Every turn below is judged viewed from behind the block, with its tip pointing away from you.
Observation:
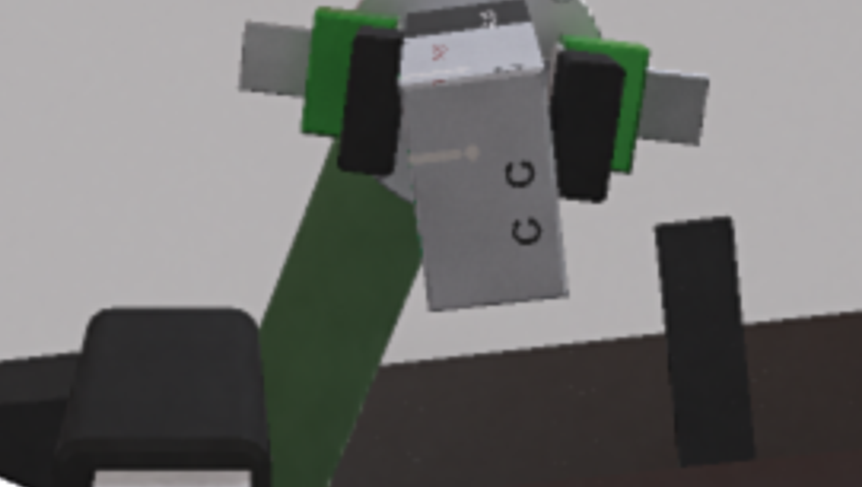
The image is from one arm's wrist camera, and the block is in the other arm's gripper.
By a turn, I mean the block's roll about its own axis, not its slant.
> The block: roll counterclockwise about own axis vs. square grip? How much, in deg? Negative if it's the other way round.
-15
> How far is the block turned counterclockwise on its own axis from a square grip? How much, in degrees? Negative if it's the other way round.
-15
